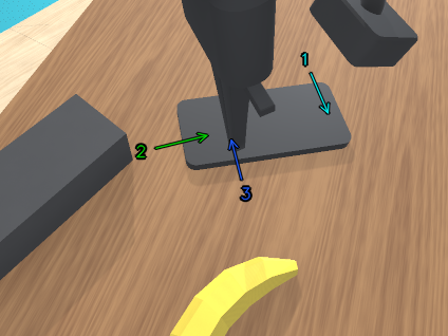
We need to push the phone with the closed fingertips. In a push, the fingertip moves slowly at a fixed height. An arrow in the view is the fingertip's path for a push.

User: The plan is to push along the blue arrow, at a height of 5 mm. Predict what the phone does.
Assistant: It slides, and turns clockwise by about 15° (seen from above).
